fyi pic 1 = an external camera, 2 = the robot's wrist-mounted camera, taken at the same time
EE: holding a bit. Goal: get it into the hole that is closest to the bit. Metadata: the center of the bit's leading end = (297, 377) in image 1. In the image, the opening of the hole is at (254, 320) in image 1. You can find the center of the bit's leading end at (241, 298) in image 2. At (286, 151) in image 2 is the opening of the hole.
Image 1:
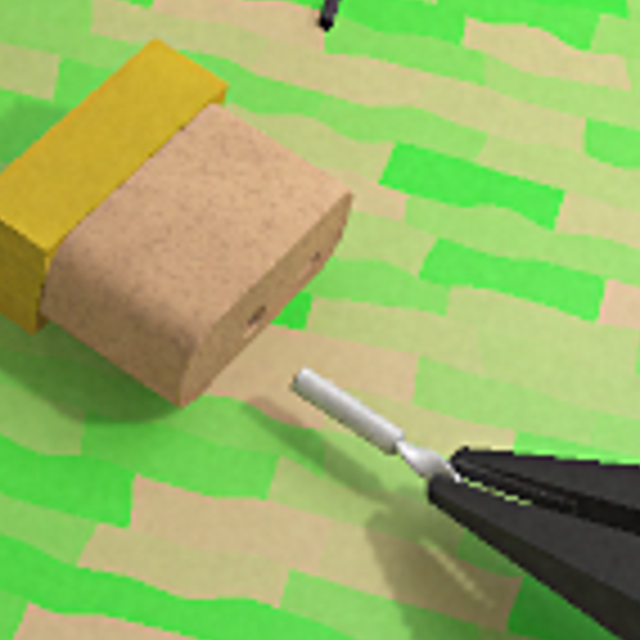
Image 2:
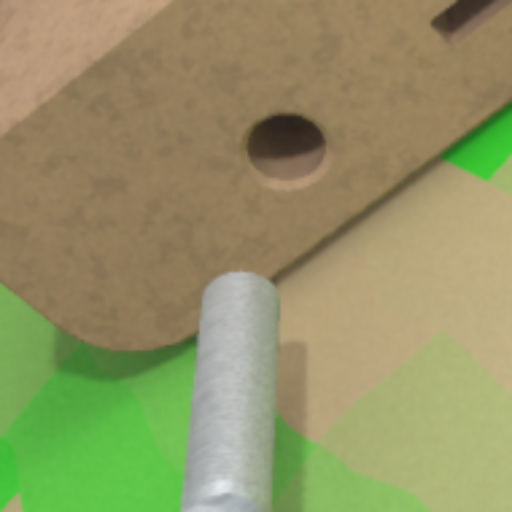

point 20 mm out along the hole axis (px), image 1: (321, 365)
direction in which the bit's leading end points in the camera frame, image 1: [-0.79, -0.52, 0.34]
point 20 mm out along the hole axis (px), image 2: (287, 268)
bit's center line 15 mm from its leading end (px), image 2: (234, 401)
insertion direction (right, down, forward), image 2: [-0.16, -0.52, 0.84]
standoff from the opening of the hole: 17.5 mm
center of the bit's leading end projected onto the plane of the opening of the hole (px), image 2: (244, 194)
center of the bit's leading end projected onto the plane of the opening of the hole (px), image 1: (239, 338)

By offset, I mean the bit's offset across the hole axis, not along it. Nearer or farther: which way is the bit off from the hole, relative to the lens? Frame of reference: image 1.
Nearer

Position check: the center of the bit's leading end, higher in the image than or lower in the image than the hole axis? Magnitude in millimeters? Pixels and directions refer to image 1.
5.7 mm lower

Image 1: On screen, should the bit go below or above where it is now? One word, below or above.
above

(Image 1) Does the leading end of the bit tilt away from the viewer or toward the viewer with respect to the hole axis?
away

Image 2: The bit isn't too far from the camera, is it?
Yes, it is.
